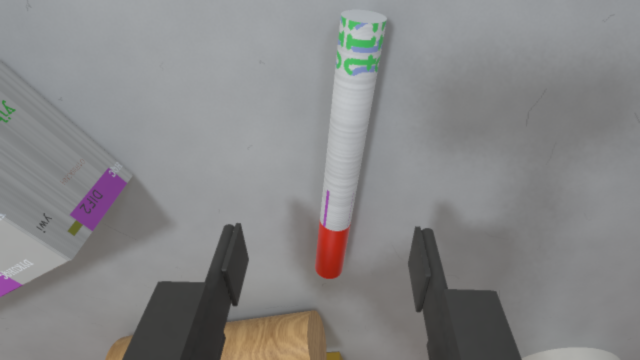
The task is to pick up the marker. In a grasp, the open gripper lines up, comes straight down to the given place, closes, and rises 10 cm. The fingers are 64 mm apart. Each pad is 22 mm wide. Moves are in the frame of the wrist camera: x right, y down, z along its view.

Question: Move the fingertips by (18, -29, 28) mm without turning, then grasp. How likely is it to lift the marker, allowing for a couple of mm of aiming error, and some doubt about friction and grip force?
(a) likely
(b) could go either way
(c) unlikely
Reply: a

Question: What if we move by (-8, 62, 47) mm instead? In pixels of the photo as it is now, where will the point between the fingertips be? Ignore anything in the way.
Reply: (310, 348)
